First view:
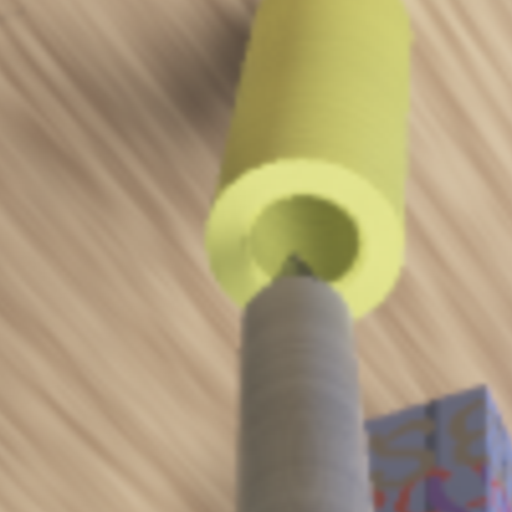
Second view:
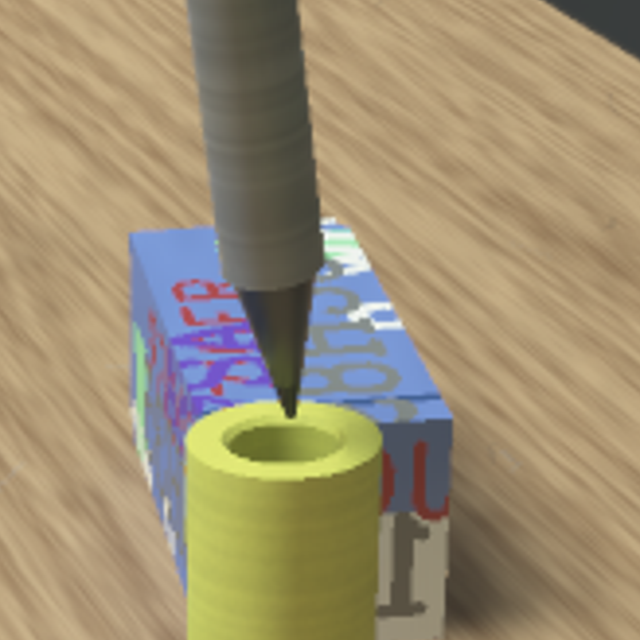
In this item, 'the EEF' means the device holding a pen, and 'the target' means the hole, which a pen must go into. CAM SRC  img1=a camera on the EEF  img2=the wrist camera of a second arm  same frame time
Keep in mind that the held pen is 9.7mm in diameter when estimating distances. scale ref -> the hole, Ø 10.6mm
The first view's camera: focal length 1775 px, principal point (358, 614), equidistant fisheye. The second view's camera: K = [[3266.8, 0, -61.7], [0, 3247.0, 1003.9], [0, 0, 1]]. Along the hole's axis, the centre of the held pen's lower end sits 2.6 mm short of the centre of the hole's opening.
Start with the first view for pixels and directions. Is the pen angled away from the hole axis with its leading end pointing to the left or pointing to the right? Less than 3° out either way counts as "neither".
Left
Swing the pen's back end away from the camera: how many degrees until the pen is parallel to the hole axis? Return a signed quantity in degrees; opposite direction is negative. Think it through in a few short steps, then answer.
If it were straight, the pen would be seen about 31° from end-on
It's seen about 22° from end-on
Its back end leans 31 - 22 = 9° nearer to the camera, so its leading end points further from the camera
Answer: 9
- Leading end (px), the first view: (294, 257)
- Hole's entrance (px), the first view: (303, 247)
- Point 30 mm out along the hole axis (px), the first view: (280, 433)
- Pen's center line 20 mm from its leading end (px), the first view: (297, 346)
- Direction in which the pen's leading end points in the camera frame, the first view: [-0.05, -0.55, 0.83]
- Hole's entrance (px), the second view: (283, 438)
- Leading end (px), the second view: (291, 416)
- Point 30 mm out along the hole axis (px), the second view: (288, 133)
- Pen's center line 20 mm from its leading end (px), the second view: (268, 227)
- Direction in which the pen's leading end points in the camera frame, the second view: [0.17, 0.75, 0.64]
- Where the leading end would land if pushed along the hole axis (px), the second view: (290, 440)
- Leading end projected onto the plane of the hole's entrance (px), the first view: (296, 244)
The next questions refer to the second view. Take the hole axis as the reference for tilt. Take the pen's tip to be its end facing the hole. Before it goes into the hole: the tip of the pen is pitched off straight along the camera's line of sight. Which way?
Away from the lens
